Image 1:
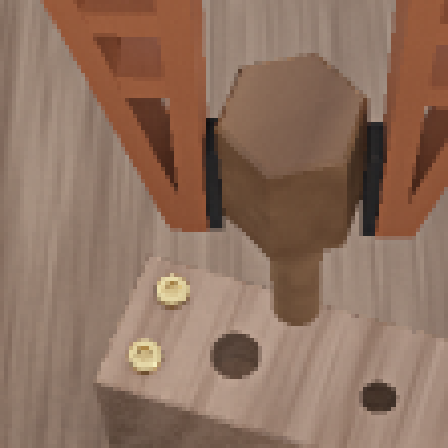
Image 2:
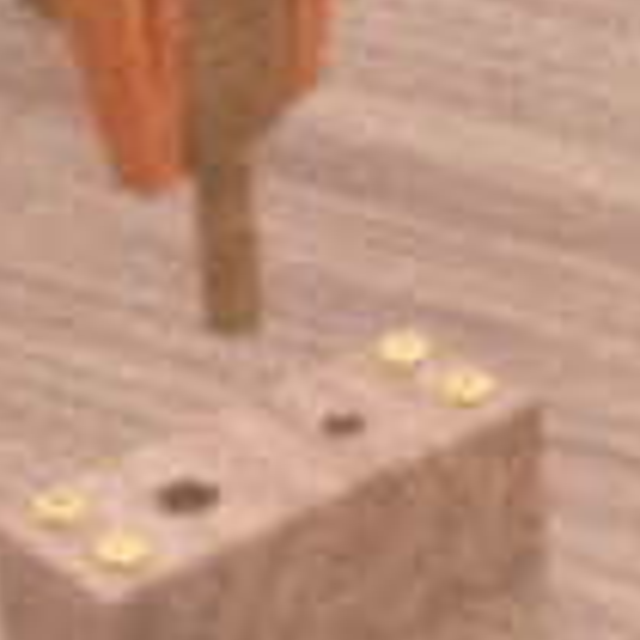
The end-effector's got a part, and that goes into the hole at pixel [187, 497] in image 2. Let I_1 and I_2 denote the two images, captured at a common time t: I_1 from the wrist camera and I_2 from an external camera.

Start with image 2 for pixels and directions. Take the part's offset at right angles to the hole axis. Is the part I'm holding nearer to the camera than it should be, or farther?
It's farther than it should be.

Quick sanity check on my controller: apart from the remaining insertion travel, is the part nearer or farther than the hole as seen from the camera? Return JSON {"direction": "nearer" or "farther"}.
{"direction": "farther"}

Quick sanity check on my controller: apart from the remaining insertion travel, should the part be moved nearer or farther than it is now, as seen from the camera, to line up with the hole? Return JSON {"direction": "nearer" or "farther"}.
{"direction": "nearer"}

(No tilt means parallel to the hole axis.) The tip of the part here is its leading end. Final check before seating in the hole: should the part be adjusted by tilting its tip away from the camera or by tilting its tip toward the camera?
It should be adjusted by tilting its tip 3° toward the camera.

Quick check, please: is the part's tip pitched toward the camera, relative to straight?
No

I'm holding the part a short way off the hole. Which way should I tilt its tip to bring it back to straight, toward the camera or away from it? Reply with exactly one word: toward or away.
toward

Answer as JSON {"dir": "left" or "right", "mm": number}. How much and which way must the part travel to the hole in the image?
{"dir": "left", "mm": 6}

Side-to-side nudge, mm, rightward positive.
-6 mm

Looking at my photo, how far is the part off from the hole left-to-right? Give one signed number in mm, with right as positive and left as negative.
+6 mm
